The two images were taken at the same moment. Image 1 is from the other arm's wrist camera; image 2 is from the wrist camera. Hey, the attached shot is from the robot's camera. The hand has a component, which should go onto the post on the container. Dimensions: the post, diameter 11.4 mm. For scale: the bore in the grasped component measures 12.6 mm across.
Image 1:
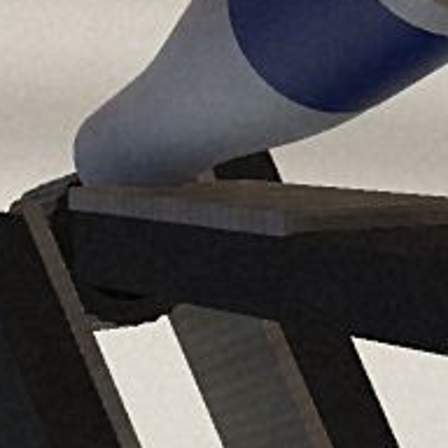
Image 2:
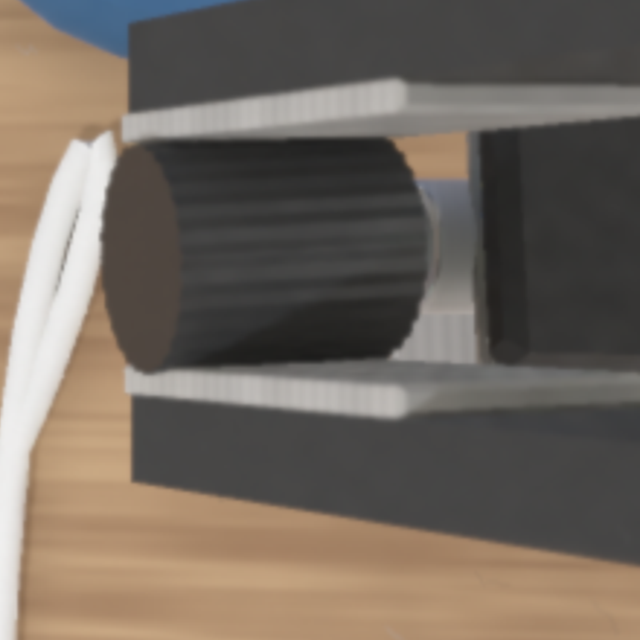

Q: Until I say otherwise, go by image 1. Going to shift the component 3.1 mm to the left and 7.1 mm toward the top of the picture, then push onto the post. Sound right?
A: No. Tilt the component's back end 8.3° toward the bottom of the picture, pivoting on its leading end. Then make that move, and guide it straight on.
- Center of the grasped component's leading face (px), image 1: (126, 242)
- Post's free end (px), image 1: (123, 158)
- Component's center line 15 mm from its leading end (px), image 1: (79, 254)
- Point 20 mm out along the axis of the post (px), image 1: (58, 205)
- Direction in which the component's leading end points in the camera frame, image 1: [0.22, -0.09, -0.97]
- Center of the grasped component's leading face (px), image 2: (375, 245)
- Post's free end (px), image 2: (401, 246)
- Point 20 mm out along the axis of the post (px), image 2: (189, 243)
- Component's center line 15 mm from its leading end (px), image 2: (198, 256)
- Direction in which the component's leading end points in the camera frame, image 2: [0.97, -0.07, 0.22]
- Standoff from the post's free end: 7.6 mm
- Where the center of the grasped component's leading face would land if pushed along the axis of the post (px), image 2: (456, 246)
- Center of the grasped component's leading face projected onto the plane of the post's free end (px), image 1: (154, 225)
